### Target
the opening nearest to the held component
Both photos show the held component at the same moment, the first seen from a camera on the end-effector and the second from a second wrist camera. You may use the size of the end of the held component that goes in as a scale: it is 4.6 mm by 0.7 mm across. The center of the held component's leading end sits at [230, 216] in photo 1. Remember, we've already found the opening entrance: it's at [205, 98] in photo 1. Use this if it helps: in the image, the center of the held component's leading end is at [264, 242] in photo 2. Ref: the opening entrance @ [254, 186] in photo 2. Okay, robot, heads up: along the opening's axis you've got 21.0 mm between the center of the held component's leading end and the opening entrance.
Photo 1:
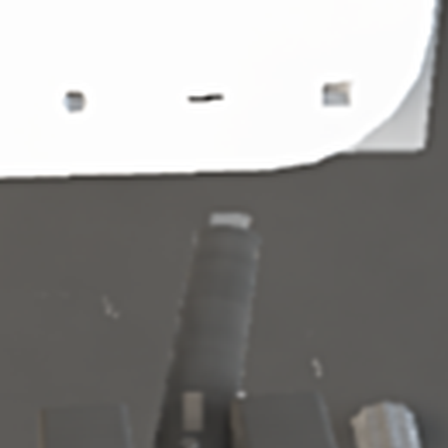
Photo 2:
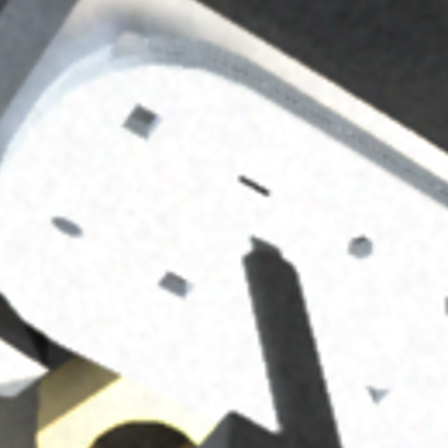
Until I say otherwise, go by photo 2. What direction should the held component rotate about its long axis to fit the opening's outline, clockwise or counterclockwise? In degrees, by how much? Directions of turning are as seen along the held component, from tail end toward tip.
0°

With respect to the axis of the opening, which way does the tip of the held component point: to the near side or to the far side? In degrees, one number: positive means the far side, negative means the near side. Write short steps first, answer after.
Tip at [264, 242]
30 mm back along its center line: [306, 420]
If it were straight, that would be at [267, 404]
The difference has a component of 19.5 px to the far side
At about 7.48 px/mm, that's 19.5 / 7.48 = 2.6 mm
Its tail end leans asin(2.6 / 30) = 5° that way, so its tip points to the near side
=> -5

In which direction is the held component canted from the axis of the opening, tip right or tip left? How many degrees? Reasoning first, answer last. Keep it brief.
Tip at [264, 242]
30 mm back along its center line: [306, 420]
If it were straight, that would be at [267, 404]
The difference has a component of 39.3 px right
At about 9.74 px/mm, that's 39.3 / 9.74 = 4.0 mm
Its tail end leans asin(4.0 / 30) = 8° that way, so its tip points left
=> 8° left

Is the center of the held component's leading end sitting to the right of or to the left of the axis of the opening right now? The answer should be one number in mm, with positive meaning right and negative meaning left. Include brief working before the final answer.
Tip at [264, 242], opening at [254, 186]
Gap along the axis ≈ 21.0 mm
Pushed straight in, it lands at [263, 152]
Its miss has a component of 8.7 px right
Scale that way ≈ 7.72 px/mm
Offset = 8.7 / 7.72 = 1.1 mm
=> 1.1

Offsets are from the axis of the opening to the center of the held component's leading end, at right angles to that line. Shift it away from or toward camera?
Away

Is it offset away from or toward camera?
Toward
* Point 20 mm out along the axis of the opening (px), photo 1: [214, 179]
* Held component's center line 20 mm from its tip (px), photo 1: [214, 316]
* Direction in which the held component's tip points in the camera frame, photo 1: [0.18, -0.57, 0.80]
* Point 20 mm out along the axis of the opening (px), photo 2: [255, 272]
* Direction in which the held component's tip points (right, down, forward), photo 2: [-0.18, -0.73, 0.66]
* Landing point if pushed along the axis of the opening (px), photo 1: [219, 129]
